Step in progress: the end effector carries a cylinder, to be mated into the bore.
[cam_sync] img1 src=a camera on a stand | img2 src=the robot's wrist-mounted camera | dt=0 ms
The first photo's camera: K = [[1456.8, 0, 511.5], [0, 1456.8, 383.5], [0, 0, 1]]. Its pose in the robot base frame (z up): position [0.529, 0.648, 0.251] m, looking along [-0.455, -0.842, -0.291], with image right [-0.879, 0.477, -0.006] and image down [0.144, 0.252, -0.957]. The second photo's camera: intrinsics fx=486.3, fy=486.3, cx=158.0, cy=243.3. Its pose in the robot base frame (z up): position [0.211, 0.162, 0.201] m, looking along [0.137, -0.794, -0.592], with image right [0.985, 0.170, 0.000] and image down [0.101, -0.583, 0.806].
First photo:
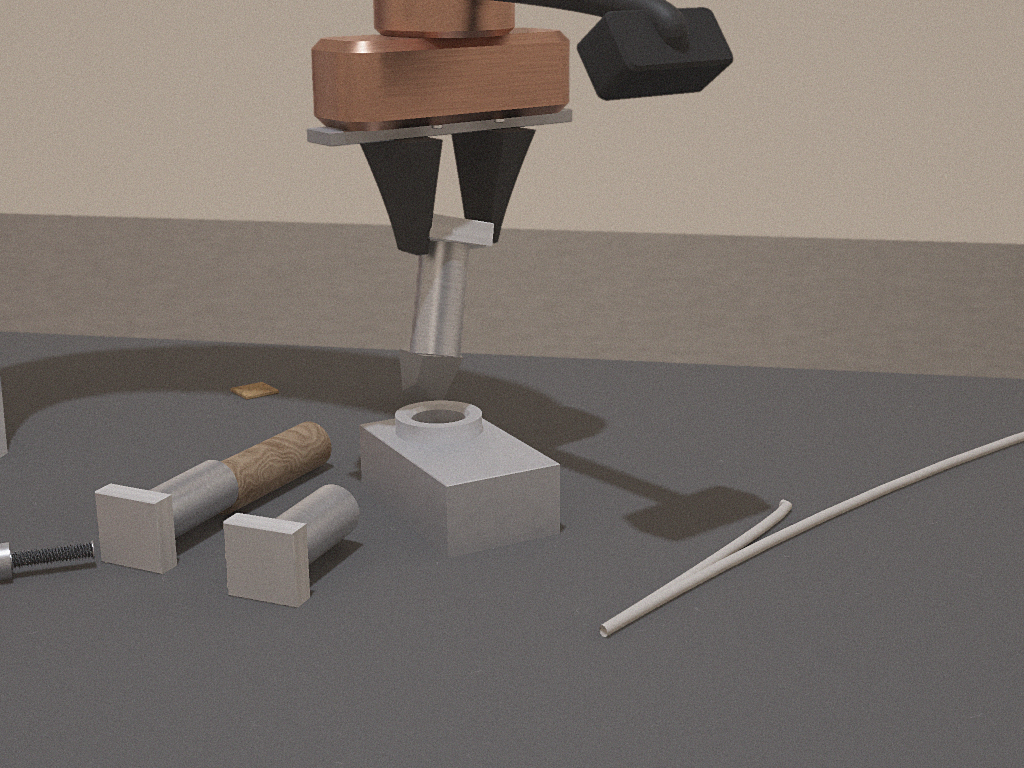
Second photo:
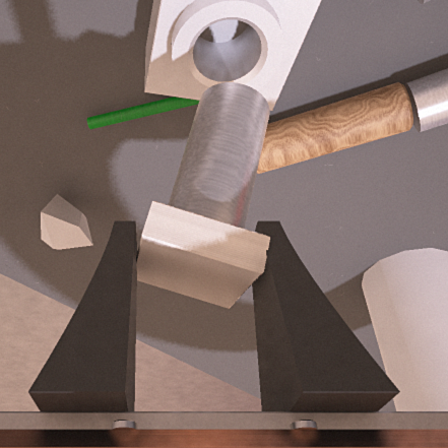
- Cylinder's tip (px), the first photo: [434, 354]
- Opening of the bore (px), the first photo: [438, 413]
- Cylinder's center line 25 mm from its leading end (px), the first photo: [439, 300]
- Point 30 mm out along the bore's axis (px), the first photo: [437, 351]
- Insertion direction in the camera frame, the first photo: [0.01, 0.96, 0.29]
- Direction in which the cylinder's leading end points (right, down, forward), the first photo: [-0.09, 1.00, -0.01]
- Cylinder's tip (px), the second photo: [234, 109]
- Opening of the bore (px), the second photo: [227, 55]
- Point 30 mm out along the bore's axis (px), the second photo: [235, 108]
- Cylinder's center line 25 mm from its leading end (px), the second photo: [218, 169]
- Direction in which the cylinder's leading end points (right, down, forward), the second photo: [0.26, -0.87, 0.42]
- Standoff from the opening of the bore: 28.0 mm
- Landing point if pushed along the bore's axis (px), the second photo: [227, 60]
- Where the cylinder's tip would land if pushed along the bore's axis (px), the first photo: [436, 412]
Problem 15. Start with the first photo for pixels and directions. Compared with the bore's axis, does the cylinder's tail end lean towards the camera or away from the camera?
Away
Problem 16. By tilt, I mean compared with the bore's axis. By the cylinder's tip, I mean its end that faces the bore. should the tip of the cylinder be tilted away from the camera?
yes
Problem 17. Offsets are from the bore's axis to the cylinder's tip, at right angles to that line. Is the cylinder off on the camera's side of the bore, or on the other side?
the other side
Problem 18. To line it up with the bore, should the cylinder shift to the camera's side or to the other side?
the camera's side
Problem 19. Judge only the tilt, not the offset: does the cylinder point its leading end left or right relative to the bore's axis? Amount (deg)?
7 deg left
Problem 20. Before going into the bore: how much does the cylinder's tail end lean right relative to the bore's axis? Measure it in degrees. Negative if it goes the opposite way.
7
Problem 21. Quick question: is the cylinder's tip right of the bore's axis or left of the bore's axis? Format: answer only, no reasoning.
Left
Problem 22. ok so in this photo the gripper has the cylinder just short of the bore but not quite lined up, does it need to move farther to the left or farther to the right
farther to the right
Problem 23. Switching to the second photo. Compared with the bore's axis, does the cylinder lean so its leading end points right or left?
Right
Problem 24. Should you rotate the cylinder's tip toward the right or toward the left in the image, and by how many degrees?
Toward the left, 17°
